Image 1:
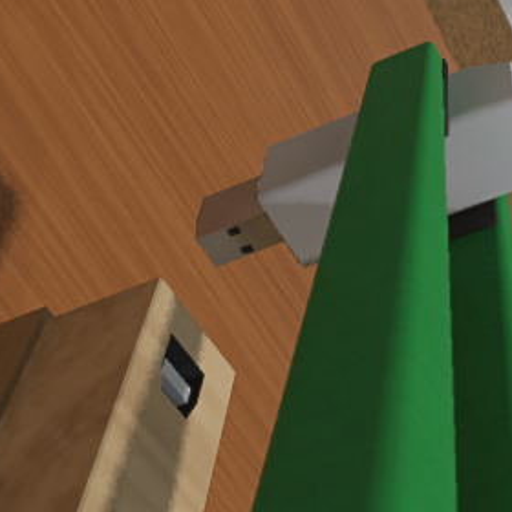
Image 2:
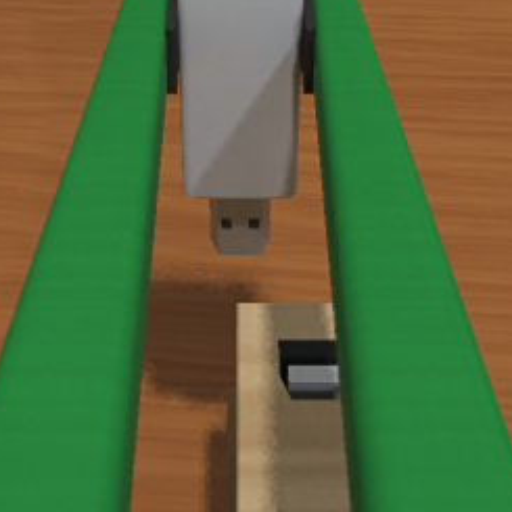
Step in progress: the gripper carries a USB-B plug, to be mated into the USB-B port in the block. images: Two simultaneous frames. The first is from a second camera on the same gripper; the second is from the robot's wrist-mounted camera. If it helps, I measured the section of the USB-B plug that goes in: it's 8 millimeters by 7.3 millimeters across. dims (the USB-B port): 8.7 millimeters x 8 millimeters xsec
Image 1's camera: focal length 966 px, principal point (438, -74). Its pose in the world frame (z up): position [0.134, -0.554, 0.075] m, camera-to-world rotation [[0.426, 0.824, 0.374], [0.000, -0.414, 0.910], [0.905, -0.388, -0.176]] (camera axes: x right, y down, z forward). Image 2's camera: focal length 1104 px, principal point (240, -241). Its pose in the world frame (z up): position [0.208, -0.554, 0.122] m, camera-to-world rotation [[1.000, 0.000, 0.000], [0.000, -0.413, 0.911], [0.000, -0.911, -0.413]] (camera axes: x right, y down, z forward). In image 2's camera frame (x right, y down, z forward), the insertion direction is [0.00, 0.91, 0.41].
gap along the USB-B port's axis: 6.2 mm
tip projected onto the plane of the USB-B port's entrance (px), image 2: (240, 267)
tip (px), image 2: (240, 233)
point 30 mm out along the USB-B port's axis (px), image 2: (322, 185)
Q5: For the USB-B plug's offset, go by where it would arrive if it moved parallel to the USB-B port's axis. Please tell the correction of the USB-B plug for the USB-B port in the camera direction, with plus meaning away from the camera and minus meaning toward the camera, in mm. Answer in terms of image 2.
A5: -14.6 mm
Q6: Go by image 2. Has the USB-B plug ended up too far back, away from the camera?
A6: Yes
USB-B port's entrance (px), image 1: (181, 378)
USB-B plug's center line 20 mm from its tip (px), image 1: (334, 187)
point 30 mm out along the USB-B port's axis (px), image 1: (382, 306)
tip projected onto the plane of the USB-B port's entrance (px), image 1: (173, 249)
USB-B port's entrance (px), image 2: (314, 369)
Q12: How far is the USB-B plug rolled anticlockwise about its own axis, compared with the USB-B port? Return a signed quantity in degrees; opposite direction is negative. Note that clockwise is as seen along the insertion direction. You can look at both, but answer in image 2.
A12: 0
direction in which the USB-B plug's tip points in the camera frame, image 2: [0.00, 0.91, 0.41]
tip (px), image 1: (210, 235)
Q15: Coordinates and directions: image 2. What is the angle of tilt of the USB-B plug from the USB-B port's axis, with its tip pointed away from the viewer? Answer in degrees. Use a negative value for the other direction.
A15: 0
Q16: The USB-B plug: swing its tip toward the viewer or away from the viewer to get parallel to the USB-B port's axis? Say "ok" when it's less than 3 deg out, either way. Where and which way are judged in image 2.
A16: ok
